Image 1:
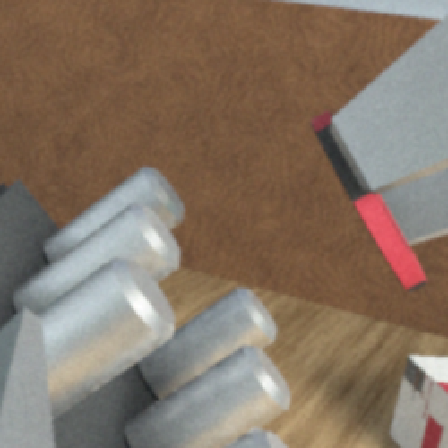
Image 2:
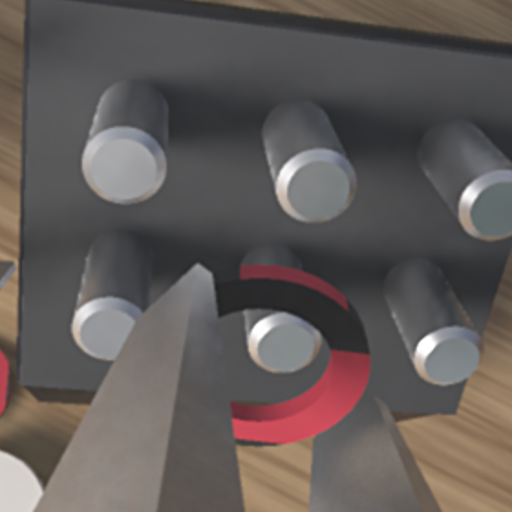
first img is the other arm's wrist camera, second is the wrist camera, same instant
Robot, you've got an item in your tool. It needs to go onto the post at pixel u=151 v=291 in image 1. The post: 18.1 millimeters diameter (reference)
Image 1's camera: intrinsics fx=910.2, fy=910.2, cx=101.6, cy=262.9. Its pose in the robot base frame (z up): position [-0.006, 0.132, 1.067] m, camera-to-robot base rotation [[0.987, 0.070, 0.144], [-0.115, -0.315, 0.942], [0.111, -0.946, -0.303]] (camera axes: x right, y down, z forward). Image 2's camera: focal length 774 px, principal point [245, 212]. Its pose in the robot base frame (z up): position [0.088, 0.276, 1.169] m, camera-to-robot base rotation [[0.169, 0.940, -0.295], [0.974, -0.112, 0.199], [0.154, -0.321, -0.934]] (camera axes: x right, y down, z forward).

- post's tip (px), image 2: [123, 169]
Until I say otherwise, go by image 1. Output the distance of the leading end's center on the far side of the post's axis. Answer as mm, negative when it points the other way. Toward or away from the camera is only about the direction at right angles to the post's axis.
32.1
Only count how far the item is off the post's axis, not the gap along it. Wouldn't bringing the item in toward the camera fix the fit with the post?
Yes
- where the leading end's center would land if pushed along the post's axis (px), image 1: [207, 310]
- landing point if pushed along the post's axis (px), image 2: [244, 252]
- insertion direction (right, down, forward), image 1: [-0.78, 0.57, 0.26]
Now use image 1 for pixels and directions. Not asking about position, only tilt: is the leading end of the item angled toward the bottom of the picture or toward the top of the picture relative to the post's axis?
up
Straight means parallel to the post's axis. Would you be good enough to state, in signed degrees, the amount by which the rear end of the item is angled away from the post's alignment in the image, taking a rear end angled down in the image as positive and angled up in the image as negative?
+6°
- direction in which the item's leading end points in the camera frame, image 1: [-0.82, 0.48, 0.31]
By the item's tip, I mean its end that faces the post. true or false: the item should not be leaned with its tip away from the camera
true
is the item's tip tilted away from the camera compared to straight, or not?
yes
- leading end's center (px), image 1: [359, 206]
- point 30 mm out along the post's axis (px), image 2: [112, 235]
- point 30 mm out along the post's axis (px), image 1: [289, 193]
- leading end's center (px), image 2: [258, 353]
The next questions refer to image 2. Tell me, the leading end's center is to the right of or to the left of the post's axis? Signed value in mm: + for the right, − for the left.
26.4
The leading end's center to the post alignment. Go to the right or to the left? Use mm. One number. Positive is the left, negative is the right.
26.4
